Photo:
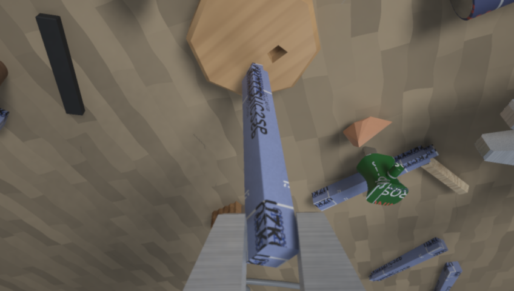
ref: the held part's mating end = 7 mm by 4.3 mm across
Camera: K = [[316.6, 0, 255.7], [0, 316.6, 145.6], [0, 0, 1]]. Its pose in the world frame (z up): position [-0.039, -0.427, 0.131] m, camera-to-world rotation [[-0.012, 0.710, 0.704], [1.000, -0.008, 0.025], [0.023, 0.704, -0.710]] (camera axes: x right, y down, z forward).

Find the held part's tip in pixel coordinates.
(253, 69)
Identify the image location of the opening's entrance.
(276, 53)
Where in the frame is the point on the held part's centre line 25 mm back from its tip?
(258, 108)
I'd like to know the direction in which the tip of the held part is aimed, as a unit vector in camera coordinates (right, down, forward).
[-0.06, -0.74, 0.67]
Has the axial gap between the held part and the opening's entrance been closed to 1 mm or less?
yes
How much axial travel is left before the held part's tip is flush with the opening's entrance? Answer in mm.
0.4 mm
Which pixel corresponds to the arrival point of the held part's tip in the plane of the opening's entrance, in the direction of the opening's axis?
(253, 68)
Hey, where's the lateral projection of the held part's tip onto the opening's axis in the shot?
(276, 54)
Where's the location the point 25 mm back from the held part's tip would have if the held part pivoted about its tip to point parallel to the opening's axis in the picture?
(255, 106)
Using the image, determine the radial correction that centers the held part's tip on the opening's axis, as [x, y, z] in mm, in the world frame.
[-6.7, 8.9, 0.0]
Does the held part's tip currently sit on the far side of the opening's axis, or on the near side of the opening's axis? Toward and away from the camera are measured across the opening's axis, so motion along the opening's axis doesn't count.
far side
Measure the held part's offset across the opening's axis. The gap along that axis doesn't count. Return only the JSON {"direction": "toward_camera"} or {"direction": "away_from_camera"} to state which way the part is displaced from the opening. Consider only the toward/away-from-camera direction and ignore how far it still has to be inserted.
{"direction": "away_from_camera"}
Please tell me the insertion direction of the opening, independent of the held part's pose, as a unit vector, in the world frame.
[0.00, 0.00, -1.00]
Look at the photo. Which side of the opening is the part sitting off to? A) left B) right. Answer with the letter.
A
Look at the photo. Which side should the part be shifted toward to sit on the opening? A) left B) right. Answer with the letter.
B
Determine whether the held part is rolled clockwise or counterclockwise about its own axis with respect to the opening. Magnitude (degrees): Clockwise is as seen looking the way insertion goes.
counterclockwise, 21°
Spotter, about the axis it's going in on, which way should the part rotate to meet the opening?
Clockwise
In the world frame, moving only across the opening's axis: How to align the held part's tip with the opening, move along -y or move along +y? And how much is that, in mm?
+y, 8.9 mm
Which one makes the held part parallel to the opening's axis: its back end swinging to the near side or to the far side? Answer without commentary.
near side
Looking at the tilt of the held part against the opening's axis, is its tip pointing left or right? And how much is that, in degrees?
left, 2°
